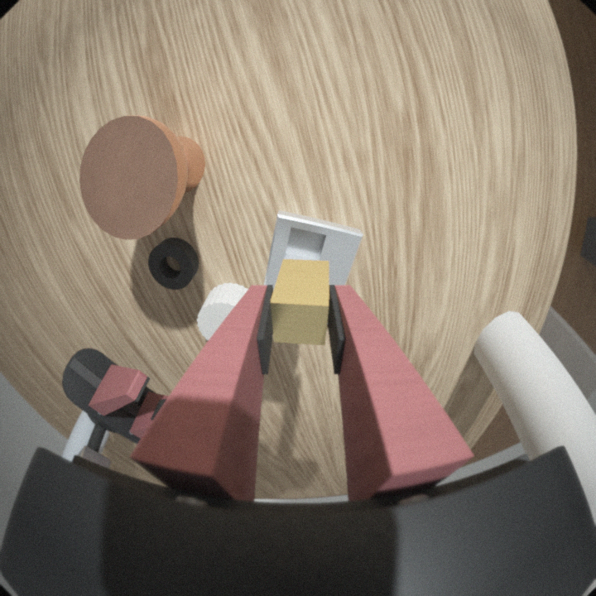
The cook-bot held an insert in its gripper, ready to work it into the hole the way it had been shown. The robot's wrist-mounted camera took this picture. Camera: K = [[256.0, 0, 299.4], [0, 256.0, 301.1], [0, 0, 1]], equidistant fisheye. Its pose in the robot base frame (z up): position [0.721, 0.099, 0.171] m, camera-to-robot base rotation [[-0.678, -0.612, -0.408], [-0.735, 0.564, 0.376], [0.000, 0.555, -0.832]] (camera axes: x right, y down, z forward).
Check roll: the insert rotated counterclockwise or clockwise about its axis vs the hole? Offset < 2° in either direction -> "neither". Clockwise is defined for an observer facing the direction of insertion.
counterclockwise

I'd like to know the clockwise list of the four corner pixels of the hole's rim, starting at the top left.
(291, 227), (326, 235), (317, 266), (283, 259)

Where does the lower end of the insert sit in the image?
(305, 278)

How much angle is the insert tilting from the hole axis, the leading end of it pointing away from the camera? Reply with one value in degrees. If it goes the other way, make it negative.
-5

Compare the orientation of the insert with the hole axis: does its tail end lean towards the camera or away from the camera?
away

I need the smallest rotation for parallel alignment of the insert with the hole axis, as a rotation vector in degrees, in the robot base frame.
[8, 0, 0]

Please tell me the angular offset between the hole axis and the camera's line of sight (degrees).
22

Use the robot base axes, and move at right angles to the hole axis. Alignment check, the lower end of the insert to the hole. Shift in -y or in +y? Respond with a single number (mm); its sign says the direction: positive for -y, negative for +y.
0

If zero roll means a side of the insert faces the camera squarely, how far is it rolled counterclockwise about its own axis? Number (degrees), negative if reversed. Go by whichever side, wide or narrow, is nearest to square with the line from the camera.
6

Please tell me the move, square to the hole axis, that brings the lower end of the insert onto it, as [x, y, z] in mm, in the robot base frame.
[-0.4, 0.0, 0.0]

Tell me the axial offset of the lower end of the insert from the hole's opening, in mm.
44

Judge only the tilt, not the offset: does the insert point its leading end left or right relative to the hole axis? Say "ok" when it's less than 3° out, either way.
right

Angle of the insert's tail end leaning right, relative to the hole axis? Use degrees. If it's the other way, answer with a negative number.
-6

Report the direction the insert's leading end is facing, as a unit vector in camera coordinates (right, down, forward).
[0.10, -0.63, 0.77]

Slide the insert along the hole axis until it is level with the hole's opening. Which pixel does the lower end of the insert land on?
(304, 247)

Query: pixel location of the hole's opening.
(304, 247)

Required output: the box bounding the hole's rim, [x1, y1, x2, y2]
[283, 227, 326, 266]

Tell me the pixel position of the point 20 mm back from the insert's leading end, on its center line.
(302, 303)

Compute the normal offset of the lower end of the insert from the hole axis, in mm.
0
